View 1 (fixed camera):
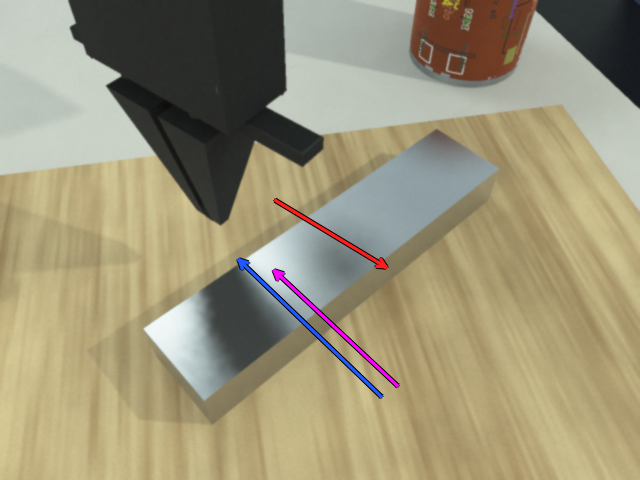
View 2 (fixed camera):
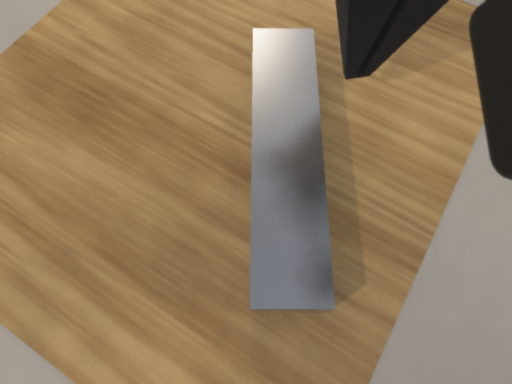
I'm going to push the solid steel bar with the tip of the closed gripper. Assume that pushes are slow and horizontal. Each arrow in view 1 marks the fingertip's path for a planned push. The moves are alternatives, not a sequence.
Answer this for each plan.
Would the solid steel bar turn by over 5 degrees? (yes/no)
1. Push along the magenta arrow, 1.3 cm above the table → yes
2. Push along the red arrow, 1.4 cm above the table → yes
